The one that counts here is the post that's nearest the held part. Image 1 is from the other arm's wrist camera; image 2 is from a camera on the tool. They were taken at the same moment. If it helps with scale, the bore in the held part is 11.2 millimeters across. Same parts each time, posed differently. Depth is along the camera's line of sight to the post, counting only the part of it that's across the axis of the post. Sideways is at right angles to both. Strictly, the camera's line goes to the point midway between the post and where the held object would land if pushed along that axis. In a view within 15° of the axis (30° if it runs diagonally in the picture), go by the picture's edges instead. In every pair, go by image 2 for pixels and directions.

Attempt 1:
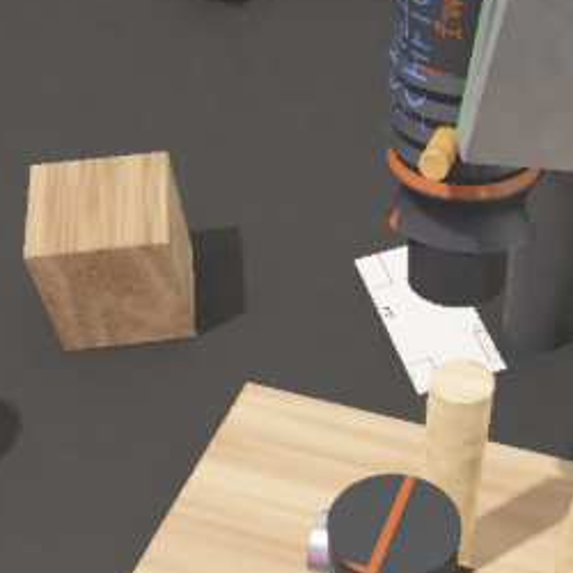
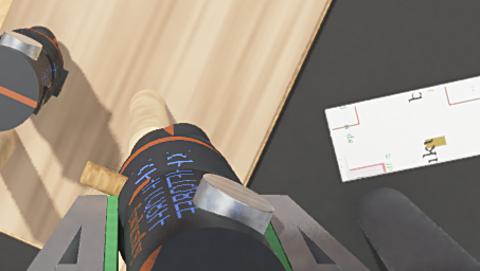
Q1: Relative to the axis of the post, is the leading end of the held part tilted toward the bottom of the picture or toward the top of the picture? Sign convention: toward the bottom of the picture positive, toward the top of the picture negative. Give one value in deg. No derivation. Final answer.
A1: 0

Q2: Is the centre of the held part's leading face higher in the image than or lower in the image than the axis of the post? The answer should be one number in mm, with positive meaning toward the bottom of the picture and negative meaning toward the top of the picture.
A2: -2.2
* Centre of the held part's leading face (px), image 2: [165, 164]

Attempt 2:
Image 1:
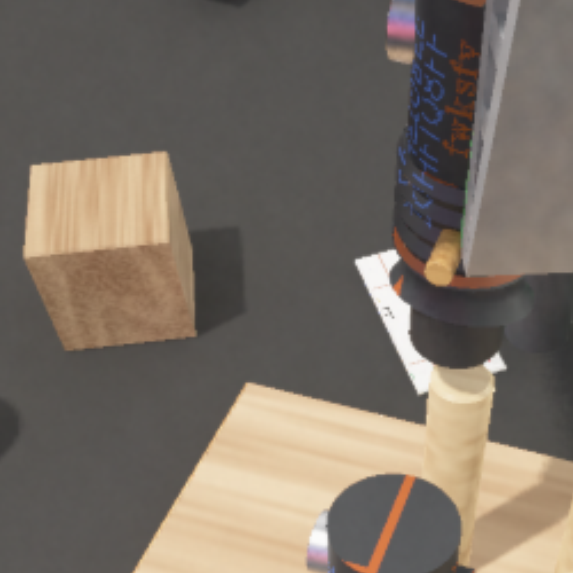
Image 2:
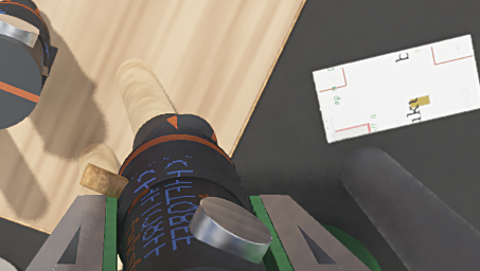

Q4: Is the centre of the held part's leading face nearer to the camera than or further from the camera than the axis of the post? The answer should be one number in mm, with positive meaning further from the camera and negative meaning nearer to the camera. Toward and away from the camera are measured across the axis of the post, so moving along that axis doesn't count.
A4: -1.6
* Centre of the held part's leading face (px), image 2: [169, 148]
